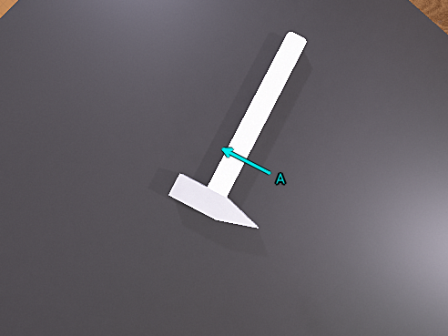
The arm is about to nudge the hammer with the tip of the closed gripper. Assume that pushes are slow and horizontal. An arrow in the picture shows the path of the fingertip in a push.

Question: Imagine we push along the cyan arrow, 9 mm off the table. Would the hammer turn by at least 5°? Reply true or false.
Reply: true
